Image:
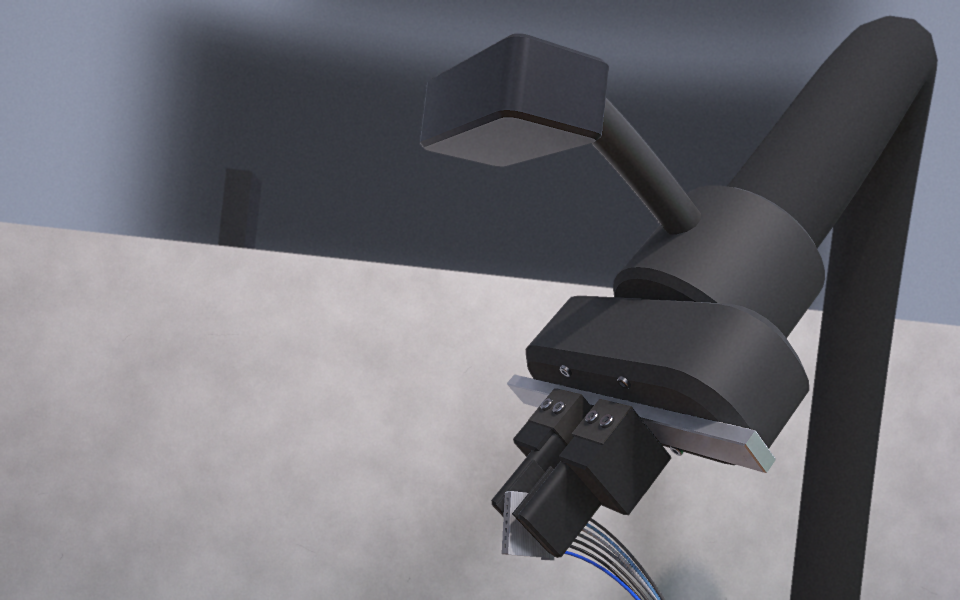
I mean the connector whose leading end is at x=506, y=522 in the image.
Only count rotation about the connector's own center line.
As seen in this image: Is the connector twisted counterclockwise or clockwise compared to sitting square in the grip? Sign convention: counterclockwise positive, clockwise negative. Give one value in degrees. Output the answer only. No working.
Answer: 17.0
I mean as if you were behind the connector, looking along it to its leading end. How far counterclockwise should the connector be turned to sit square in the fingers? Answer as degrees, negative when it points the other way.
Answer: 17.0
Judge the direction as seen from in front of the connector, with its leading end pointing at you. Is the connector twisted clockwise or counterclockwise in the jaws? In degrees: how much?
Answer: Counterclockwise, 17.0 degrees
